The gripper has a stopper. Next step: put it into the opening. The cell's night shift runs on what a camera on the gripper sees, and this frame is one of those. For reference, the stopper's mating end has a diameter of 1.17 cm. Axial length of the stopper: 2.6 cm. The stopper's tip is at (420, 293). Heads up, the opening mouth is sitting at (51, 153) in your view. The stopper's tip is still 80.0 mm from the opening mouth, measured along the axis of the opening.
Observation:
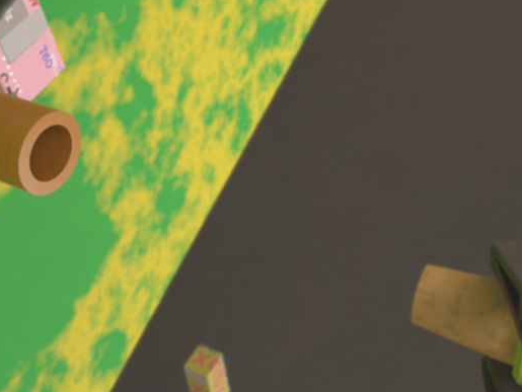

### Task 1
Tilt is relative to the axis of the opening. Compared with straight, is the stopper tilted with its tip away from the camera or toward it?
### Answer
It's tilted with its tip toward the camera.
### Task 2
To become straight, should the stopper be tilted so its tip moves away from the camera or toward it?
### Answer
It should be tilted so its tip moves away from the camera.
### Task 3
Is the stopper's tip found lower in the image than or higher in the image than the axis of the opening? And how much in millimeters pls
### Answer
2.0 mm lower
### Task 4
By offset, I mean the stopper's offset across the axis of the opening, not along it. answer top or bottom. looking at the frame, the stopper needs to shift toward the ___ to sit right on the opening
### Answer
top
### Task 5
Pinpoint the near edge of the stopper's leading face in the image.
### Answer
(416, 292)
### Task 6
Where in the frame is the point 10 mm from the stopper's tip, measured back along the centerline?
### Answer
(483, 313)
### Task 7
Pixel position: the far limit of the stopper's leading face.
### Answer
(425, 294)
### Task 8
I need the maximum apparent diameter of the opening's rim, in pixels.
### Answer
60
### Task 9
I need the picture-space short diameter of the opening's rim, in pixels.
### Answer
39
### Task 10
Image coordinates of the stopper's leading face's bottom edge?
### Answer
(412, 322)
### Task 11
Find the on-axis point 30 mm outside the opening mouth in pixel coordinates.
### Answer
(171, 194)
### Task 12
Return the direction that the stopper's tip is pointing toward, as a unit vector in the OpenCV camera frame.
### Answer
[-0.90, -0.22, 0.38]
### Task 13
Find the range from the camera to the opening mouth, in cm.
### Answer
16.9 cm
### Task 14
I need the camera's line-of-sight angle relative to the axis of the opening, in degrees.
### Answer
51
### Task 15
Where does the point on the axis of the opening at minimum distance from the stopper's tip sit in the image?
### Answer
(425, 282)
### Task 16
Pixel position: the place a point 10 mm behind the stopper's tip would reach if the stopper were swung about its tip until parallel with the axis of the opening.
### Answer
(482, 315)
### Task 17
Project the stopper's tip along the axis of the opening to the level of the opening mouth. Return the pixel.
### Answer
(45, 161)
